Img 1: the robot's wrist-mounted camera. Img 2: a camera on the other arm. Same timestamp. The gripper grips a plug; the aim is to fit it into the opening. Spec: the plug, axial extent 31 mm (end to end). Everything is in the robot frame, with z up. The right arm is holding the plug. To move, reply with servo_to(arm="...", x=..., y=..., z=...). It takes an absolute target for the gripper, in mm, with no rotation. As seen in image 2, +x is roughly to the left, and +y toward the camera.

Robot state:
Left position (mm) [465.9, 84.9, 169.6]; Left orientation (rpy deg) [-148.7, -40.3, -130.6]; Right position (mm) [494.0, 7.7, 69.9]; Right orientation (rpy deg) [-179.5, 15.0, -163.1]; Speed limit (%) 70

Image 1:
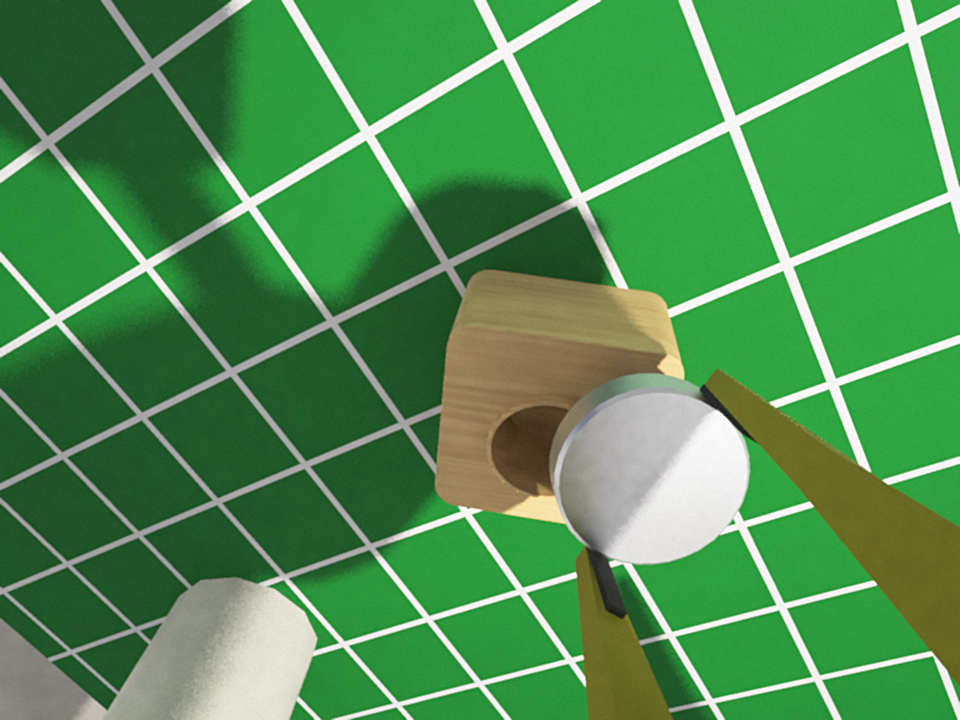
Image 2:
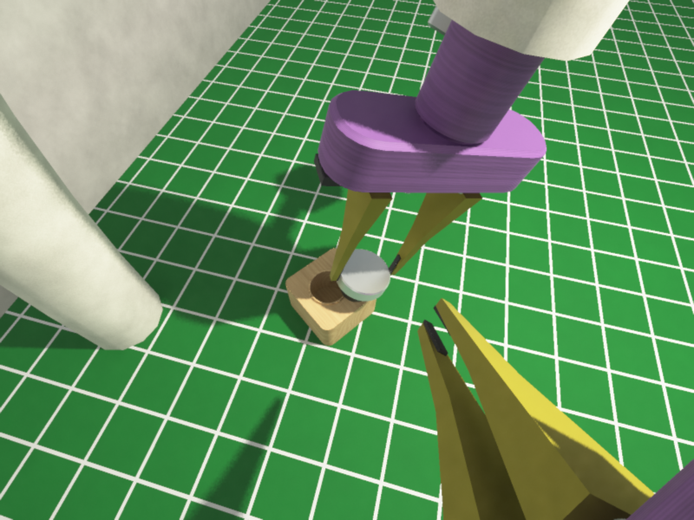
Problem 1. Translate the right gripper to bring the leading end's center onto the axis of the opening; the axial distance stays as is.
servo_to(arm="right", x=517.3, y=3.5, z=69.9)
